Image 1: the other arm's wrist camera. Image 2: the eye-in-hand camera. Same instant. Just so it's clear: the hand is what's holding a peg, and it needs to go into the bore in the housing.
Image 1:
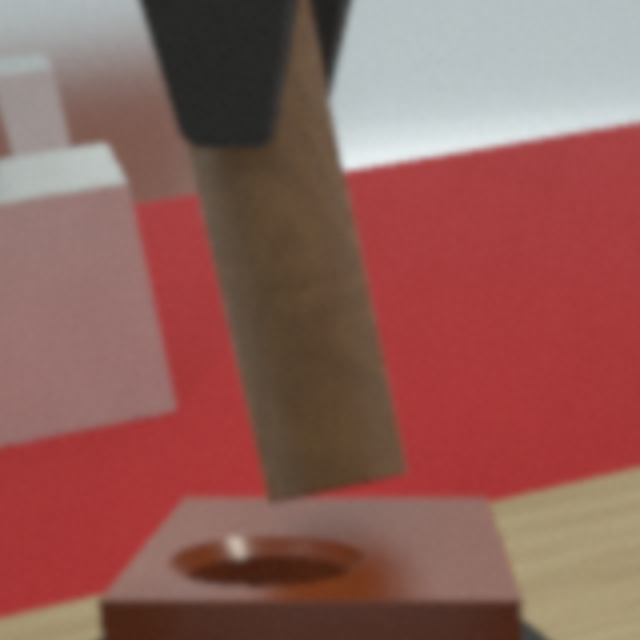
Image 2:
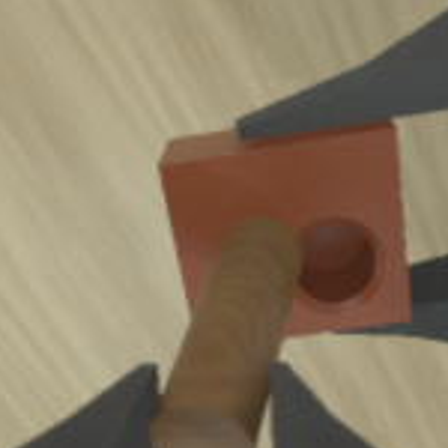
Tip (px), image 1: (338, 488)
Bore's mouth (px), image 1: (267, 559)
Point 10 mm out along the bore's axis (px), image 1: (263, 458)
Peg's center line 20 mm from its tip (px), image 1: (297, 301)
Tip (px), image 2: (261, 253)
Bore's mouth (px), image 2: (334, 267)
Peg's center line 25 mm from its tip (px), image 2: (235, 336)
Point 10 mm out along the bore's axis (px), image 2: (338, 286)
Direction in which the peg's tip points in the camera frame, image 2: [0.17, -0.69, 0.71]
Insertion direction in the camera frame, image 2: [-0.01, -0.50, 0.87]
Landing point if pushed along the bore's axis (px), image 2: (261, 245)
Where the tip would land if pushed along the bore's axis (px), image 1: (339, 527)
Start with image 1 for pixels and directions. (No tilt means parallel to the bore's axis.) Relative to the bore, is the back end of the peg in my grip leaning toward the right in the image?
No
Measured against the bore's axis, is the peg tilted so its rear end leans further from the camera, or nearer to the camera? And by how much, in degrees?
13.4° further
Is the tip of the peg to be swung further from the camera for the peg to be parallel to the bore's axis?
Yes
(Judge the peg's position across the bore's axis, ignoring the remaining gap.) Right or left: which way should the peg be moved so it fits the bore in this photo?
left
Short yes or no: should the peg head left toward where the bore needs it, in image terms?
Yes
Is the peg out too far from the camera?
Yes
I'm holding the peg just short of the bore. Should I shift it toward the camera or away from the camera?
I should shift it toward the camera.
